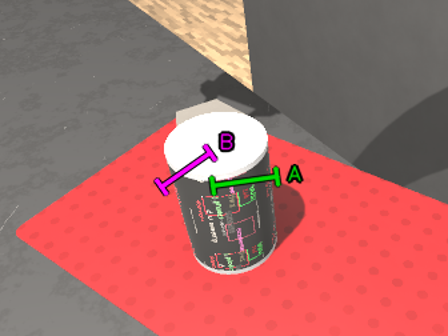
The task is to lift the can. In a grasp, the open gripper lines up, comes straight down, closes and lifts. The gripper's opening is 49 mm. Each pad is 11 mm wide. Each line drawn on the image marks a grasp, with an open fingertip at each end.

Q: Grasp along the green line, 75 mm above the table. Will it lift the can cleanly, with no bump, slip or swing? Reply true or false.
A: false
